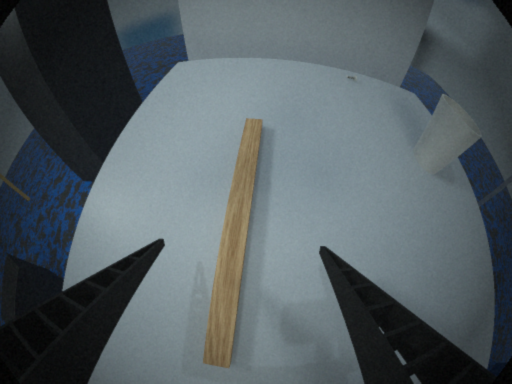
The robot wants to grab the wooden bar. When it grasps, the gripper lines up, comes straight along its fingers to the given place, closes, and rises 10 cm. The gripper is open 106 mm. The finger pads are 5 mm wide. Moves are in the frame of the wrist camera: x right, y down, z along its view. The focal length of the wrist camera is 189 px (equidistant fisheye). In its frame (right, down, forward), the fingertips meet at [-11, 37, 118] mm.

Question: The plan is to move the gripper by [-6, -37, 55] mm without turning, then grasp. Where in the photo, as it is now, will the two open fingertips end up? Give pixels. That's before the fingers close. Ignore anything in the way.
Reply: [183, 190] and [295, 193]

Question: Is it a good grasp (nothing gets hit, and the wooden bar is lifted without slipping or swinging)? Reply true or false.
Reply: false

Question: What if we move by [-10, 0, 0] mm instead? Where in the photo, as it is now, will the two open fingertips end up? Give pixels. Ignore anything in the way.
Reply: [152, 241] and [305, 250]

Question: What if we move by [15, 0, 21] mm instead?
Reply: [193, 236] and [328, 240]

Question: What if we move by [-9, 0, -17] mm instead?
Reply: [140, 247] and [314, 259]
